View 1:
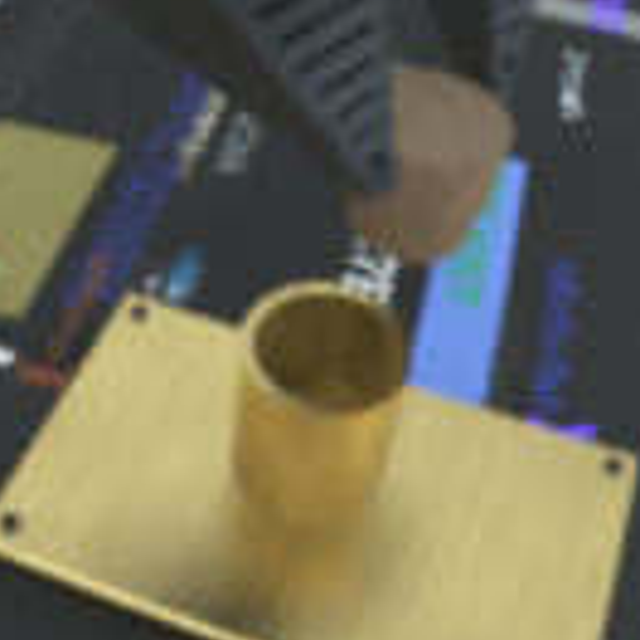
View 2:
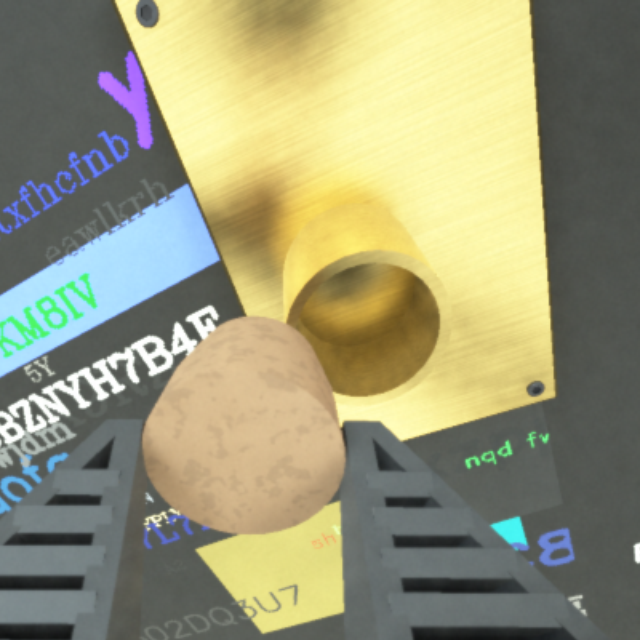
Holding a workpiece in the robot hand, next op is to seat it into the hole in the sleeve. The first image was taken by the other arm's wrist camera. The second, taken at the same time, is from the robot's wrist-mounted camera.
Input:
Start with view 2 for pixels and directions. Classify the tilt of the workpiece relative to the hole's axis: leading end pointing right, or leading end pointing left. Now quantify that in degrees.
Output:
right, 3°
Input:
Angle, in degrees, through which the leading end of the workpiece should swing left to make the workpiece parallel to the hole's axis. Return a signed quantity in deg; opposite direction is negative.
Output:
3
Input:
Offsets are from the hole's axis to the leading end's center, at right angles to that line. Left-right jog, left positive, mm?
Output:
-19.3 mm
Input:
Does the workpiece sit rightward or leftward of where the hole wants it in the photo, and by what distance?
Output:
Leftward, 19.3 mm
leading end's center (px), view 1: (408,223)
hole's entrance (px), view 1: (327,346)
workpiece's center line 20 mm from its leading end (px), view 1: (430,128)
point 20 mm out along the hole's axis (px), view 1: (340,262)
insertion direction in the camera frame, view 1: [-0.03, 0.71, 0.71]
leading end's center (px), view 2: (255,377)
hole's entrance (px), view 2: (366,335)
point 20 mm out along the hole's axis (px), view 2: (383,391)
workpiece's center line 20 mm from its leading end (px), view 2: (243,450)
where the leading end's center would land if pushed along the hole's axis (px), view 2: (258,336)
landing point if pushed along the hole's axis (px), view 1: (394,287)
